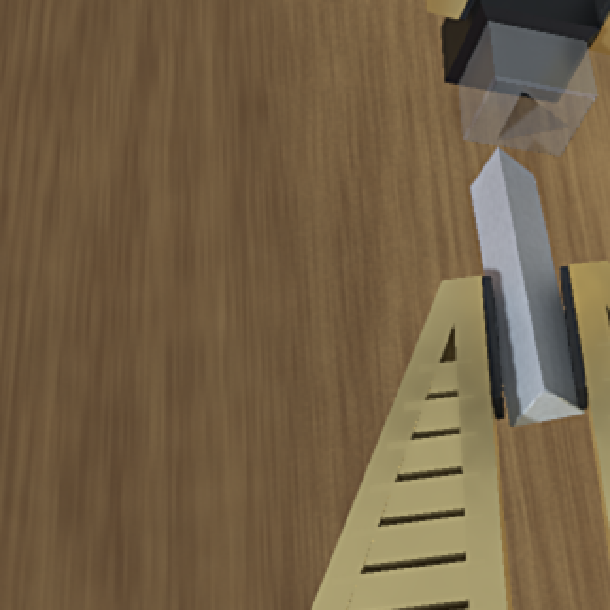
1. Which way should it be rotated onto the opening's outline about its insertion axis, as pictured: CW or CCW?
CCW
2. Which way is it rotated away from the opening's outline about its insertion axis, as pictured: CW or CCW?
CW
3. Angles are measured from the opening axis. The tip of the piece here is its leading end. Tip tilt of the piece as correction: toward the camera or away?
As correction, the tip should be tilted 2° away from the camera.
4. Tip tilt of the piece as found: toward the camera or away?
As found, the tip is tilted 2° toward the camera.
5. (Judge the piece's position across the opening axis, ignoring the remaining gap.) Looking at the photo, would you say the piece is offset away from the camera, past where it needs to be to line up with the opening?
Yes
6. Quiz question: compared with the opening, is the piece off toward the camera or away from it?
Away from it
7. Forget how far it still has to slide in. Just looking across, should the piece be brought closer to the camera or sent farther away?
closer
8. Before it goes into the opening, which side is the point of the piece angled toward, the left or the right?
It's angled toward the left.
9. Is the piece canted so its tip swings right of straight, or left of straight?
Left
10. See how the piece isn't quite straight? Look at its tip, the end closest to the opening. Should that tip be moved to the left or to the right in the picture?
Right
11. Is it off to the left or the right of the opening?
left
